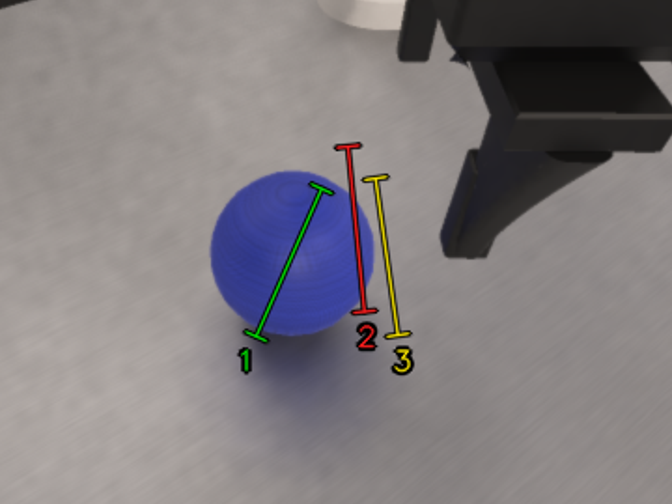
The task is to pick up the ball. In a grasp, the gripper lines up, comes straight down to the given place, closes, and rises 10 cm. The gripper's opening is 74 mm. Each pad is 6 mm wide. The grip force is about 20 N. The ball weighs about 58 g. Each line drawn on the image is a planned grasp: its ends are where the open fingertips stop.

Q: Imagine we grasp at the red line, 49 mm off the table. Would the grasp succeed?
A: No
